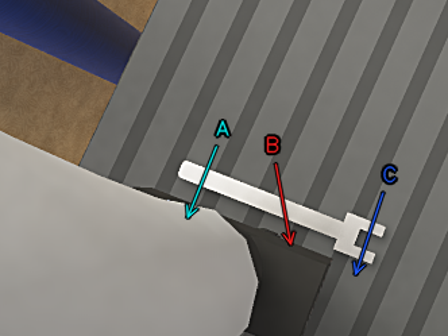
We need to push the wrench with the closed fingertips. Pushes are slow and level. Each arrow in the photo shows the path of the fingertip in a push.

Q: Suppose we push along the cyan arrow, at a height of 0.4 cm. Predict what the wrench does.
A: It slides, and turns counterclockwise by about 25° (seen from above).
